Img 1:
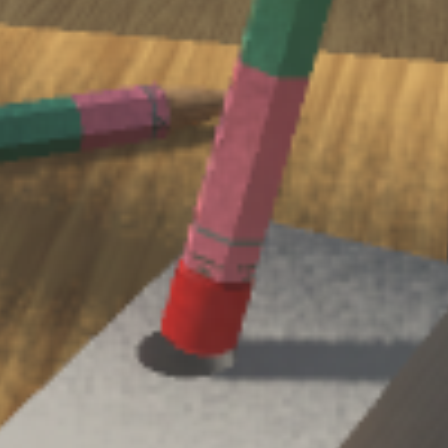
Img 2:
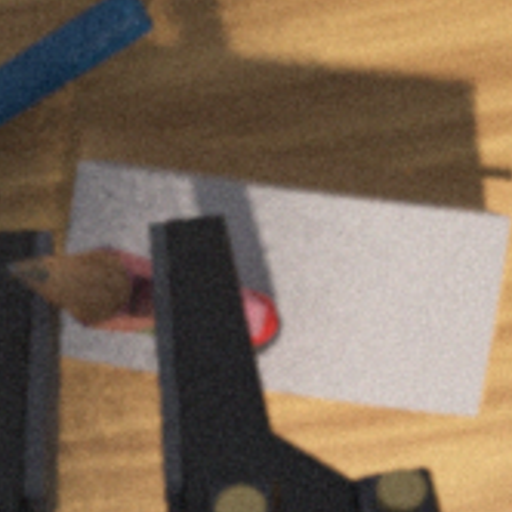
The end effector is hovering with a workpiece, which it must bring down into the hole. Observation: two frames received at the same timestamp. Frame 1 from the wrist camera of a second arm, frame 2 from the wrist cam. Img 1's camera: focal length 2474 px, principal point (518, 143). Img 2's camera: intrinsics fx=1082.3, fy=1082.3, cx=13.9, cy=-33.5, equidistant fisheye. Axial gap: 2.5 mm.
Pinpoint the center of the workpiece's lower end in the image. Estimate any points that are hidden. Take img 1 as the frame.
(196, 341)
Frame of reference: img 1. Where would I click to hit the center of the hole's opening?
(187, 351)
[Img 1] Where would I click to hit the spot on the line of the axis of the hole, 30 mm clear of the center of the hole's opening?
(189, 150)
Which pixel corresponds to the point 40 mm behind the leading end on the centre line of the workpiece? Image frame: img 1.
(274, 65)
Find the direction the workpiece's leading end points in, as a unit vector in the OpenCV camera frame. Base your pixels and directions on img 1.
[-0.29, 0.91, 0.30]
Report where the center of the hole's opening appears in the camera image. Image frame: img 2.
(247, 324)
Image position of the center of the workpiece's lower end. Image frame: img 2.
(253, 318)
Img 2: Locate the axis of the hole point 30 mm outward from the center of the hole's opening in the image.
(237, 352)
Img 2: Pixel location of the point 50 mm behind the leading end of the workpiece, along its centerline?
(183, 305)
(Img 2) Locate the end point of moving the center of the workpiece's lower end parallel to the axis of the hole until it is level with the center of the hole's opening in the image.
(253, 316)
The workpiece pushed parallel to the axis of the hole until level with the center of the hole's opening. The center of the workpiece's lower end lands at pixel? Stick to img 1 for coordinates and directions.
(196, 357)
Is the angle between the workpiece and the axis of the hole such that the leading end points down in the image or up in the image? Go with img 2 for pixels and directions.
Down
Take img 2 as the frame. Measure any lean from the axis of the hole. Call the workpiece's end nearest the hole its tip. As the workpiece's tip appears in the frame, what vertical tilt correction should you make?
Tip tilted up
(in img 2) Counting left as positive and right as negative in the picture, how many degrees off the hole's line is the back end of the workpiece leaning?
9°
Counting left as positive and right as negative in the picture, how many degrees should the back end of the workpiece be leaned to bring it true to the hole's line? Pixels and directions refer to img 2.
-9°
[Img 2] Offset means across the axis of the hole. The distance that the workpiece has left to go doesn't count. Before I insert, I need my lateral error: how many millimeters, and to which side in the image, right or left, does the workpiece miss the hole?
1 mm, right
